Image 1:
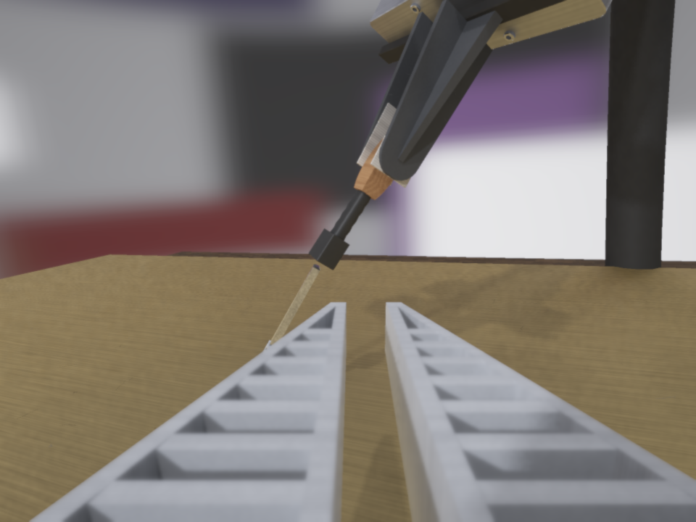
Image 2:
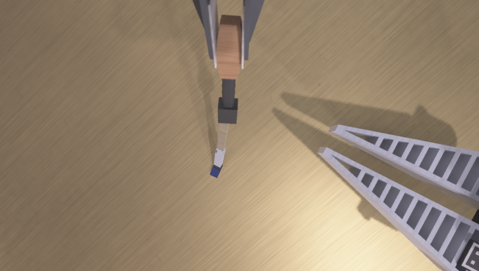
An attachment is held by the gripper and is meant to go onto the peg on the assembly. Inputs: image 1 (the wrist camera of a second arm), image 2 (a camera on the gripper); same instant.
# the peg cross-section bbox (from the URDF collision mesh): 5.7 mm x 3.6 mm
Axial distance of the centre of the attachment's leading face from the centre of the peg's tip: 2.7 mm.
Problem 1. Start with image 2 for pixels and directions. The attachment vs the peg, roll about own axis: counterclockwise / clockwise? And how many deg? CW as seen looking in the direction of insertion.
Counterclockwise, 21°
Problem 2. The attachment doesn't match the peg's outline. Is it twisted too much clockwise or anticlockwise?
anticlockwise
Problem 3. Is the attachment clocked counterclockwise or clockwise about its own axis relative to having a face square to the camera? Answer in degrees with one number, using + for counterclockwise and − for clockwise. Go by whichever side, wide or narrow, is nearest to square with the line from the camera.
-2
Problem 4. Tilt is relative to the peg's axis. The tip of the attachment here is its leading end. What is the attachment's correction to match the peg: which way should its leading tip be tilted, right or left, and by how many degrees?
Left, 5 degrees
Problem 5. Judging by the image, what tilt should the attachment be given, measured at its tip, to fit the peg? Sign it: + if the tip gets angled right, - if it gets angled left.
-5°
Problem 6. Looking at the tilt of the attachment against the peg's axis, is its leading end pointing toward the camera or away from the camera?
Toward
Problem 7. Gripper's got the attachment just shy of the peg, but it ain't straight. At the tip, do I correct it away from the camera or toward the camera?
Away
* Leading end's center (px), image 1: (320, 261)
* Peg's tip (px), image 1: (317, 266)
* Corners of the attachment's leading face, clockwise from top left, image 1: (307, 253), (324, 262), (333, 270), (316, 260)
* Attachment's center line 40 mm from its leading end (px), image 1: (367, 189)
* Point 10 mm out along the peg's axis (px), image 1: (327, 247)
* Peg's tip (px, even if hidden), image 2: (225, 119)
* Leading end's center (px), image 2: (227, 117)
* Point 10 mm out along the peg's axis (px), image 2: (226, 111)
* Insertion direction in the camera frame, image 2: [-0.14, 0.48, 0.86]
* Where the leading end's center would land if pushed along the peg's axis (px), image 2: (227, 120)
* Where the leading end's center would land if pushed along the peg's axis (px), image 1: (317, 266)
